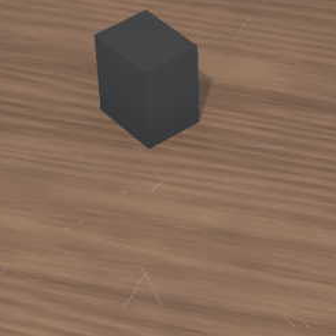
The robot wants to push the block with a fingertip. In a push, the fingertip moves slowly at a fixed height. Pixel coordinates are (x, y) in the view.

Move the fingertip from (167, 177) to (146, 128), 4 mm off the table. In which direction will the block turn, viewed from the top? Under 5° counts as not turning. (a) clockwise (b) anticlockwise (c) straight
a
